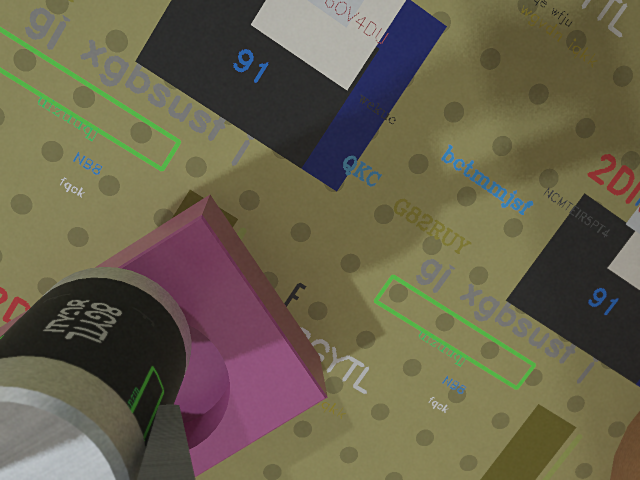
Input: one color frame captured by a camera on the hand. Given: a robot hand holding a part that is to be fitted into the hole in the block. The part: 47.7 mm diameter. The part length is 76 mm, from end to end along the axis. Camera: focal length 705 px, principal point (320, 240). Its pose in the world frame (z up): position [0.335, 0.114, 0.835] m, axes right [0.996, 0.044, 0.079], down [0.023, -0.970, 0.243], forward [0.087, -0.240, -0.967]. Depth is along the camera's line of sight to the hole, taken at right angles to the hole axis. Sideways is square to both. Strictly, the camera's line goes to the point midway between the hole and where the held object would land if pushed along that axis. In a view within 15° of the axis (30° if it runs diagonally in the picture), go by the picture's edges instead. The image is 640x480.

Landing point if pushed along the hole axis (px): (121, 325)
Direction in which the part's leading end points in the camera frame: [-0.01, -0.28, 0.96]
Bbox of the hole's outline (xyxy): [72, 315, 229, 457]
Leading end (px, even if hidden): (113, 339)
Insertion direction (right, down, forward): [-0.08, -0.24, 0.97]
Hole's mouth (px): (152, 388)
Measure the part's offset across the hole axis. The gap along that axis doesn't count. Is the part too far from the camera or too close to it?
Too close to the camera, by 16.5 mm.
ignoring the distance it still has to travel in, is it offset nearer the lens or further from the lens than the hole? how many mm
nearer the lens, 16.5 mm
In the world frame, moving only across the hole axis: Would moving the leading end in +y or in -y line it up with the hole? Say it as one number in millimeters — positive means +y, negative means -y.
-21.7
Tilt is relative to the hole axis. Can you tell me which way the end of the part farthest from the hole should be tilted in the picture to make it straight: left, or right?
Right
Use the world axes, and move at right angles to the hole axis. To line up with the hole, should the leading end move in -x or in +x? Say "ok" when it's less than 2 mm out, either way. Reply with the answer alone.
+x
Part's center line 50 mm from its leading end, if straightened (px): (70, 420)
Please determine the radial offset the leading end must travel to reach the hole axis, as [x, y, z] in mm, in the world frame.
[9.5, -21.7, 0.0]
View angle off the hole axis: 27.1°
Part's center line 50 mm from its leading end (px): (55, 428)
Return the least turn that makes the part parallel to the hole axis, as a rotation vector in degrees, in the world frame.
[-3, 4, 0]
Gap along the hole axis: 11.3 mm
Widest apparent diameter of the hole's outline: 157 px
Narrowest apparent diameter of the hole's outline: 141 px
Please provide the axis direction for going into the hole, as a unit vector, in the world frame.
[0.00, 0.00, -1.00]
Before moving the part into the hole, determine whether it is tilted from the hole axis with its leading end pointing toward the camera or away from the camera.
Toward
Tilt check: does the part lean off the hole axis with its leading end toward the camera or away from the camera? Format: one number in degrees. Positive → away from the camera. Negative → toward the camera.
-3.9
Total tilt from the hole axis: 4.8°
